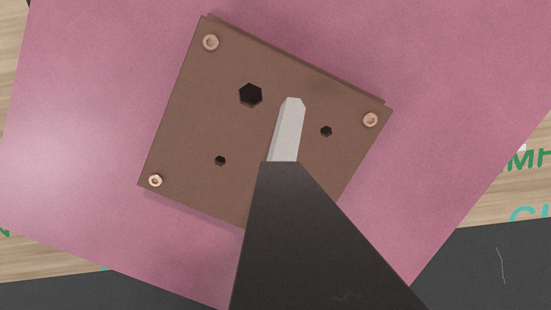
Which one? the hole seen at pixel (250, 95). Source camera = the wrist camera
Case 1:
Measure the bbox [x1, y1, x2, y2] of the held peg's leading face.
[281, 97, 305, 116]
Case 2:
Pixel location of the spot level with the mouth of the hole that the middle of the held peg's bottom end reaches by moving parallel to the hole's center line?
[292, 98]
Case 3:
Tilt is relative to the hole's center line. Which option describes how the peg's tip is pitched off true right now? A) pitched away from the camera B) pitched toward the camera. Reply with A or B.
B
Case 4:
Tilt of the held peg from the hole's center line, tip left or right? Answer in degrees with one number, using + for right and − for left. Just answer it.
5
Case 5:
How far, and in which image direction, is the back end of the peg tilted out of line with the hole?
5° to the left
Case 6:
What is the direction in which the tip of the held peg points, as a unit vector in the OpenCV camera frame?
[0.16, -0.65, 0.74]
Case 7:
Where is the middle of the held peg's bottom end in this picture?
[293, 106]
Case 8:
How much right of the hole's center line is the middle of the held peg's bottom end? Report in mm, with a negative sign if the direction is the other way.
13
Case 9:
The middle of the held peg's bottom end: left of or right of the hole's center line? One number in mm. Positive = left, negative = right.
-13
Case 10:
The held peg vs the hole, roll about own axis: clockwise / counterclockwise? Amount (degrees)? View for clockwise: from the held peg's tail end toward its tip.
23 degrees counterclockwise
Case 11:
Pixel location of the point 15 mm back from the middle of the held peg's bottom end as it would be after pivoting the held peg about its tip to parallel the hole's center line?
[294, 123]
